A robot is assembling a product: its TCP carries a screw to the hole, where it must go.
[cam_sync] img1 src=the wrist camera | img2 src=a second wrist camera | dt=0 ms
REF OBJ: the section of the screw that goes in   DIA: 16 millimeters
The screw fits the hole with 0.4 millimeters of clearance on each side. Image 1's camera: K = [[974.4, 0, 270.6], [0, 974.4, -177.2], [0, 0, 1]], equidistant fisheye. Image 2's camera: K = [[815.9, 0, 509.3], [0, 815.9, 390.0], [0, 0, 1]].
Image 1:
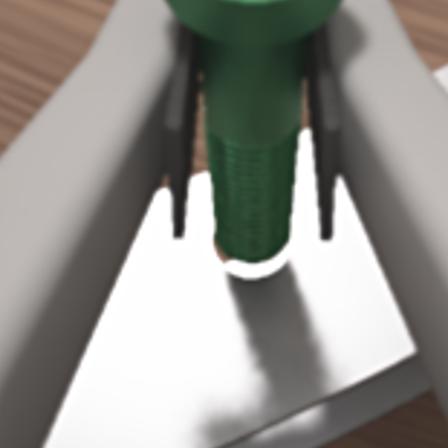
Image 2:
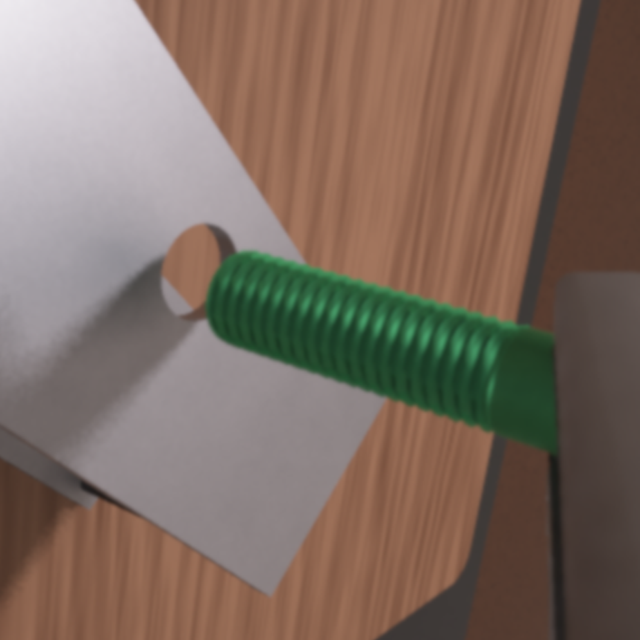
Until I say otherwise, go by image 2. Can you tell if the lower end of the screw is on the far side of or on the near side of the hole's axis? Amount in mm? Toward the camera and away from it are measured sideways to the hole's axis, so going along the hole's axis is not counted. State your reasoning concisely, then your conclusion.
Image 2: tip at (239, 297), hole at (201, 273)
Image 1: tip at (252, 231), hole at (251, 239)
Let g be the gap along the axis, d the offset away from image 2's camera, and s the offset downward in image 2
s ≈ 2.0 mm
In image 2 it looks 6.5 mm out along the axis: 0.72 g + 0.7 d - 0.01 s = 6.5
In image 1 it looks 0.3 mm across the axis (right is positive): 0.61 d + 0.79 s = 0.3
Solving: g = 11.1 mm, d = -2.1 mm
So: Near side, 2.1 mm
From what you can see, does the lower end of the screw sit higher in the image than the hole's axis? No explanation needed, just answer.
No
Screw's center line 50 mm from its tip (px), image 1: (252, 103)
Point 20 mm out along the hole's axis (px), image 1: (251, 199)
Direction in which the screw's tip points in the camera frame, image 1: [-0.02, 0.74, 0.68]
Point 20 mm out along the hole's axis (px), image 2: (294, 300)
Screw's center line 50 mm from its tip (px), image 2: (515, 381)
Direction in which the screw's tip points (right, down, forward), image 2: [-0.88, -0.28, 0.38]
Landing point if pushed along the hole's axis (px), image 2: (189, 281)
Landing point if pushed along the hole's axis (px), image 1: (252, 252)
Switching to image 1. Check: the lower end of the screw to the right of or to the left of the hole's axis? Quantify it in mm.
Right, 0.3 mm
